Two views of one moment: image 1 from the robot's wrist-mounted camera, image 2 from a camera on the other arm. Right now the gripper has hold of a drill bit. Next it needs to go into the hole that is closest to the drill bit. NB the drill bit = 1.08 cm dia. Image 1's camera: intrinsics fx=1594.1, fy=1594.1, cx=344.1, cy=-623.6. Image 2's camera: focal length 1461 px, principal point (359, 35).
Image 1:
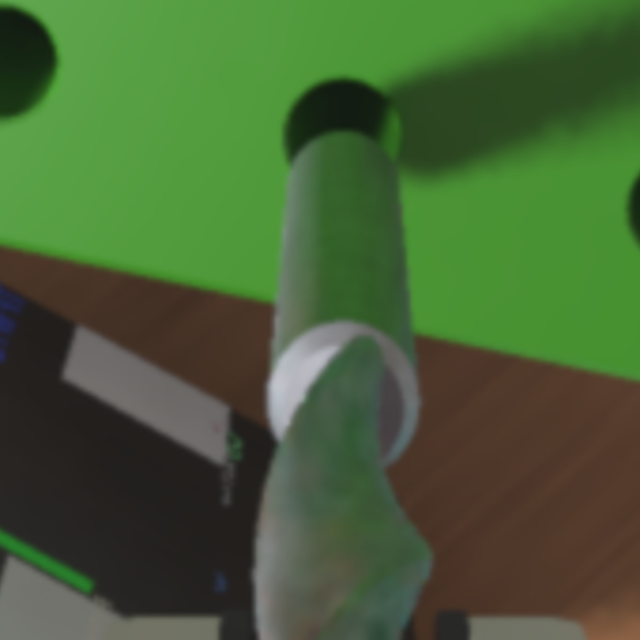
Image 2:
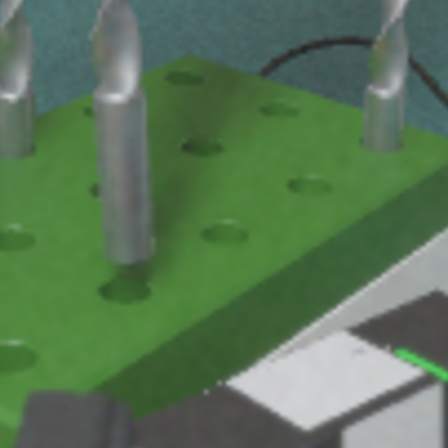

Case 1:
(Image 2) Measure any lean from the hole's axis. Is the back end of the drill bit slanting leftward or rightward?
It slants leftward.
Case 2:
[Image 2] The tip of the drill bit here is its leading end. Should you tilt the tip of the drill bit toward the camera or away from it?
away
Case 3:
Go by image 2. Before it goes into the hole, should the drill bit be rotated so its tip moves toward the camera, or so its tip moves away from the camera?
It should be rotated so its tip moves away from the camera.
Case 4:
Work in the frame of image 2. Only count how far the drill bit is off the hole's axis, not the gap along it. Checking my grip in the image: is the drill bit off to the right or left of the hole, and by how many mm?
Right, 0.7 mm
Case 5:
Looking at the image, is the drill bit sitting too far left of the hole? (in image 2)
No
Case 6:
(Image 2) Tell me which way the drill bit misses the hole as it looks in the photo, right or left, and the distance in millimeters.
Right, 0.7 millimeters
